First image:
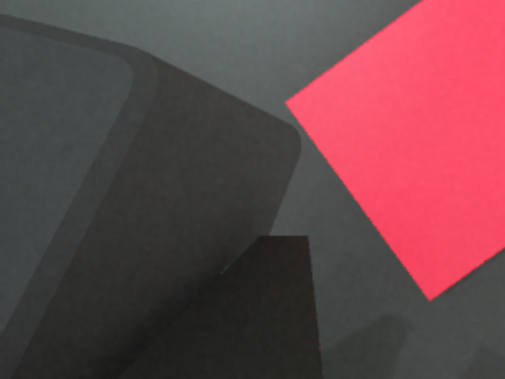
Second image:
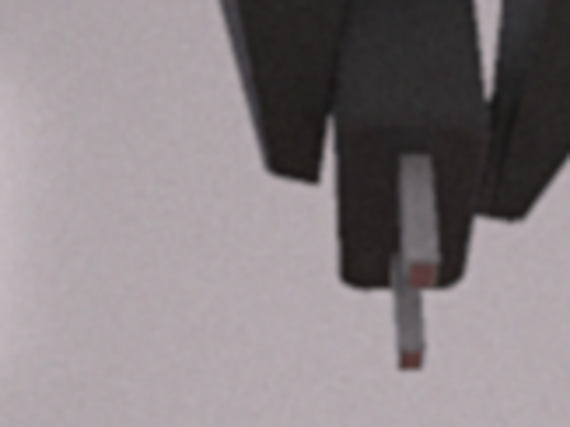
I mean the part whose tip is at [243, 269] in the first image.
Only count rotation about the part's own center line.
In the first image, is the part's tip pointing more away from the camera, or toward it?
Away
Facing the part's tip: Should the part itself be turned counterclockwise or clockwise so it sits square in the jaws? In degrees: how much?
Clockwise, 14 degrees
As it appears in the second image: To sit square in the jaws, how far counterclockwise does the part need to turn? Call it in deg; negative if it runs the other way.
-14
